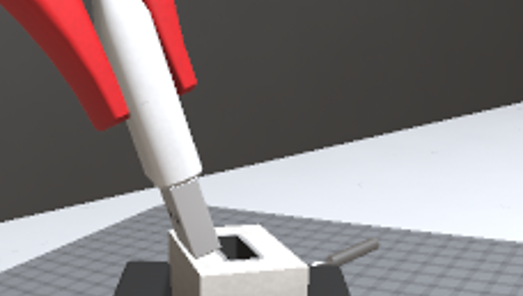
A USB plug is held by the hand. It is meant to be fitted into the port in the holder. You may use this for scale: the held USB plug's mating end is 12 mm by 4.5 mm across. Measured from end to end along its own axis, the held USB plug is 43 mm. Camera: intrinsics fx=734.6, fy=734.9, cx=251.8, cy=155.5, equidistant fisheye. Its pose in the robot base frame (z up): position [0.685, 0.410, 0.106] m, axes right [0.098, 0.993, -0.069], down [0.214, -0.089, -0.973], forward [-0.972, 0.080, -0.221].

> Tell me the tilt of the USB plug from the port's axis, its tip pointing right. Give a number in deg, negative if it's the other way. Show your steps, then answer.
Tip at x=198, y=243
30 mm back along its center line: x=135, y=64
If it were straight, that would be at x=199, y=53
The difference has a component of 63.0 px left
At about 6.62 px/mm, that's 63.0 / 6.62 = 9.5 mm
Its back end leans asin(9.5 / 30) = 18° that way, so its tip points right
Answer: 18
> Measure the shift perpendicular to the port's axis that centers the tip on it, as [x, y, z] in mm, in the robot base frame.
[-0.9, 5.6, -0.5]
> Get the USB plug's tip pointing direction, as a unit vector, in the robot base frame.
[-0.02, 0.23, -0.97]
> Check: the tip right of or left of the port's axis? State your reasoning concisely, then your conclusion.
Tip at x=198, y=243, port at x=233, y=247
Gap along the axis ≈ 0.9 mm
Pushed straight in, it lands at x=198, y=249
Its miss has a component of 34.5 px left
Scale that way ≈ 6.25 px/mm
Offset = 34.5 / 6.25 = 5.5 mm
Answer: Left
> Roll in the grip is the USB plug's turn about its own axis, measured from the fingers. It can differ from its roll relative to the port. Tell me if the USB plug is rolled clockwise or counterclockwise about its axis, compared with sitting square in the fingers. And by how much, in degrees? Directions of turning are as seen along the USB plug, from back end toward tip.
Clockwise, 20 degrees
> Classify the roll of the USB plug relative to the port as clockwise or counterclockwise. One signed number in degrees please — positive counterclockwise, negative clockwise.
1
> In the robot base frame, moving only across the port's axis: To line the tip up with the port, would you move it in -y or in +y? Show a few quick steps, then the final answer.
Move right ≈ 5.5 mm, along [0.05, 0.99, -0.09]
Move away from the camera ≈ 1.2 mm, along [-1.00, 0.05, -0.04]
y: 5.5 × 0.99 + 1.2 × 0.05 = 5.5 mm
Answer: +y
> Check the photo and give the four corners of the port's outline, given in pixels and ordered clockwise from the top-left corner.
x=208, y=237, x=237, y=235, x=260, y=258, x=228, y=260
